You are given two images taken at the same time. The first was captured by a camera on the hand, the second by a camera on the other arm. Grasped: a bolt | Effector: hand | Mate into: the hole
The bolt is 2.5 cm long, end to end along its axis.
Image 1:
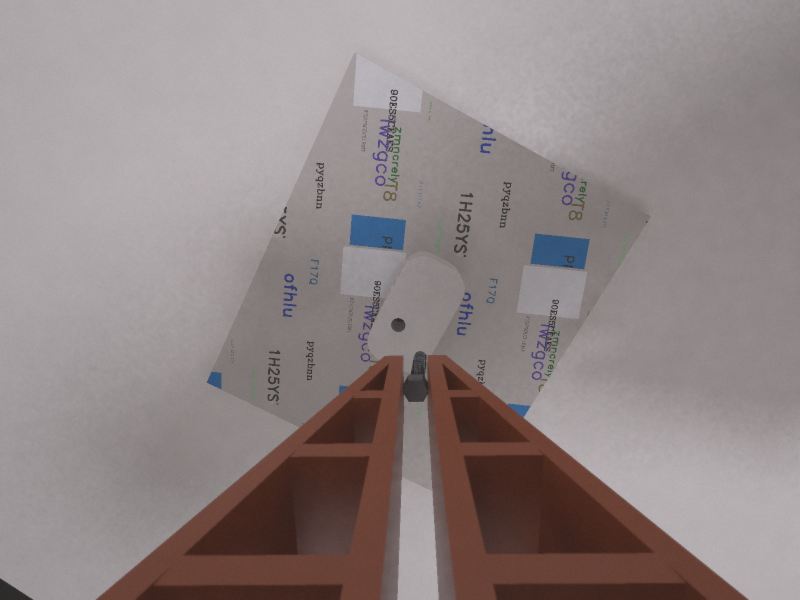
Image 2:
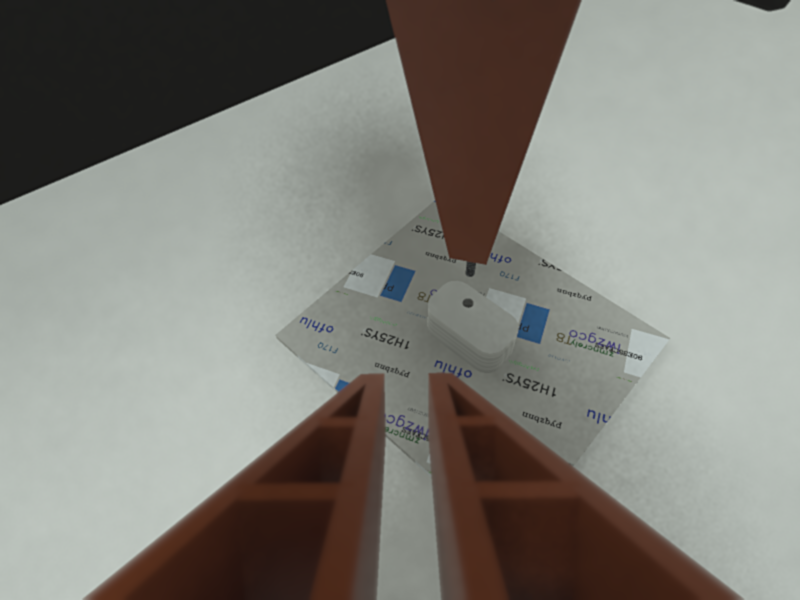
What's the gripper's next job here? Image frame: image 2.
Tilt the bolt's back end 2.3° toward the viewer, pivoting on its leading end. Shift the bolt 0.7 mm to the right and 8.7 mm away from the viewer. Then guide it straight in.
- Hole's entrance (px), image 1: [398, 325]
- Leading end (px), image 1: [420, 356]
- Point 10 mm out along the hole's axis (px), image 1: [396, 332]
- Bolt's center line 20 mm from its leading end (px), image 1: [416, 383]
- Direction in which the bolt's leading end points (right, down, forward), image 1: [0.07, -0.21, 0.98]
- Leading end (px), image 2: [470, 273]
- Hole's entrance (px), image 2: [468, 303]
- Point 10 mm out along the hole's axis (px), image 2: [469, 291]
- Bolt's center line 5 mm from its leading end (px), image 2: [470, 266]
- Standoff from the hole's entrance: 35.5 mm
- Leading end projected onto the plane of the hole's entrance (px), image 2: [464, 317]
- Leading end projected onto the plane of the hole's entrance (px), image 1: [421, 324]
